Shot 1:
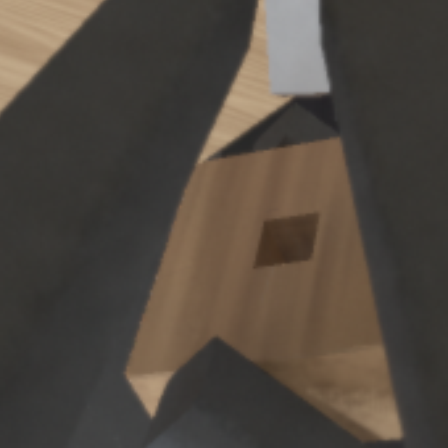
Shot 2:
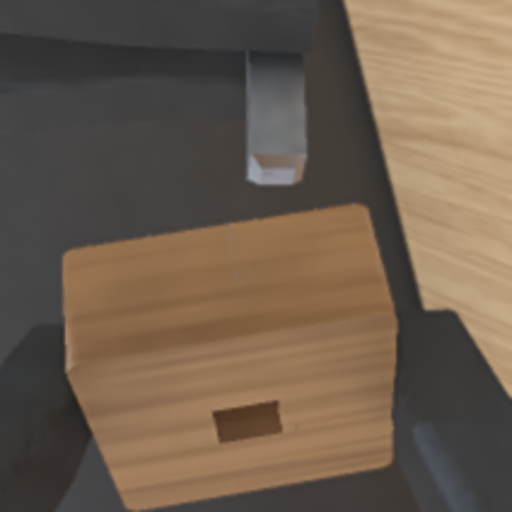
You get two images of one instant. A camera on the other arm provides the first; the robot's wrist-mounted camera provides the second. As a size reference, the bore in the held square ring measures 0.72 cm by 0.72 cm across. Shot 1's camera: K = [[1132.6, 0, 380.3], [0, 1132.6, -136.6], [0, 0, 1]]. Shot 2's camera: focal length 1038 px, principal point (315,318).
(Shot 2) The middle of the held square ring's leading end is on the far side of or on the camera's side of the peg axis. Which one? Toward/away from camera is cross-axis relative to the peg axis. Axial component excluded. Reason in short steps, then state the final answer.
Shot 2: leading end at (231,315), peg at (276,176)
Shot 1: leading end at (287,239), peg at (302,86)
Let g be the gap along the axis, d the offset away from shot 2's camera, and s the offset to the right in shot 2
s ≈ -5.7 mm
In shot 2 it looks 16.0 mm out along the axis: 0.89 g + 0.46 d + 0.01 s = 16.0
In shot 1 it looks -2.5 mm across the axis (right is positive): -0.99 d + 0.14 s = -2.5
Solving: g = 17.2 mm, d = 1.7 mm
=> far side
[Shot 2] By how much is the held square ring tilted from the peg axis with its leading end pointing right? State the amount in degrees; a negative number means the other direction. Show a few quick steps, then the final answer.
Leading end at (231,315)
10 mm back along its center line: (242,386)
If it were straight, that would be at (232,397)
The difference has a component of 10.9 px right
At about 8.83 px/mm, that's 10.9 / 8.83 = 1.2 mm
Its back end leans asin(1.2 / 10) = 7° that way, so its leading end points left
=> -7
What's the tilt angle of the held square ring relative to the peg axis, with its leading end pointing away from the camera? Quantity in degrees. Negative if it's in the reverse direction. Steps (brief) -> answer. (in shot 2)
If it were straight, the held square ring would be seen about 70° from end-on
It's seen about 54° from end-on
Its back end leans 70 - 54 = 16° towards the camera, so its leading end points away from the camera
=> +16
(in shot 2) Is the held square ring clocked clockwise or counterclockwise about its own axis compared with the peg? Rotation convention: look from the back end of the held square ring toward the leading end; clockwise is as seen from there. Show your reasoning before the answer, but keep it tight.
Across its leading end, its midline runs from (93,338) to (367,292)
Matched to the peg, that would run from (90,327) to (366,303)
So it's rolled about 7° counterclockwise
=> counterclockwise
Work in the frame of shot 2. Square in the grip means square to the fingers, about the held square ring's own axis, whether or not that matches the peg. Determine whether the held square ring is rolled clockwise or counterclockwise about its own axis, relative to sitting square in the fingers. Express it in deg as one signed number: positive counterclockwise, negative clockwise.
+1
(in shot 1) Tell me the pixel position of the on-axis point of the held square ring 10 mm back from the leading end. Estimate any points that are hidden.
(315,297)
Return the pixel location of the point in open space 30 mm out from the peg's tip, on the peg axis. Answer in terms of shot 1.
(311,292)
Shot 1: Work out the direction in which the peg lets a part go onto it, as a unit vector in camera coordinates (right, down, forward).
[-0.01, -0.93, -0.36]
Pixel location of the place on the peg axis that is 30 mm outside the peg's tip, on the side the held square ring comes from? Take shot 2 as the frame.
(283,416)
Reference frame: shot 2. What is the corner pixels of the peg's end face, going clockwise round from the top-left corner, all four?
(261,168), (295,168), (292,184), (258,183)
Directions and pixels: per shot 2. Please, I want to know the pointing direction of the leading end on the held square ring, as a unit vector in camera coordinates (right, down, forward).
[-0.17, -0.80, 0.57]
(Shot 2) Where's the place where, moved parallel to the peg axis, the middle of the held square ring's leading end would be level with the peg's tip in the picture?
(230,183)
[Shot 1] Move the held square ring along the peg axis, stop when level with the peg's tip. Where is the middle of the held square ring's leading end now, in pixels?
(280,114)
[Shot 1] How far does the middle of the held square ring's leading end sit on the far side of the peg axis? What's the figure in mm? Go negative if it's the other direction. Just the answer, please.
-5.4
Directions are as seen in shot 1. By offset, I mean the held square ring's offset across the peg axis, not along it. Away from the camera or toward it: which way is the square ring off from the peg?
toward
